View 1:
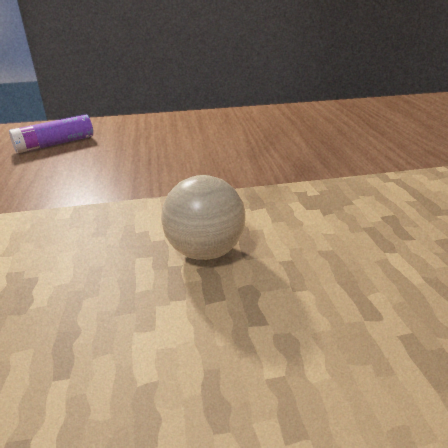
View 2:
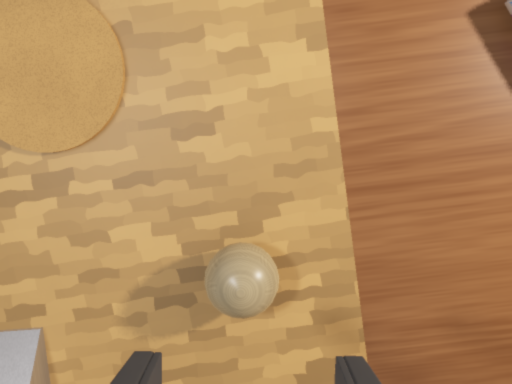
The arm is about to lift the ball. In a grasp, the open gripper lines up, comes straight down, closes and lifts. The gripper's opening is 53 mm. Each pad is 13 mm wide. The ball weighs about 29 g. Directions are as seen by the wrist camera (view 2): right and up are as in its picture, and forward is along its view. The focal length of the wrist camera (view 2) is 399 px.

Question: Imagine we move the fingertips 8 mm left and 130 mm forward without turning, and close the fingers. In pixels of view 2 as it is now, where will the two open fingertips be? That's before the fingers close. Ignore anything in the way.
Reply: (198, 278) and (282, 280)

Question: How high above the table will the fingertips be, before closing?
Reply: 13 mm

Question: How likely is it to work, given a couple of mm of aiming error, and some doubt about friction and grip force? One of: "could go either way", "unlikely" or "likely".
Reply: likely
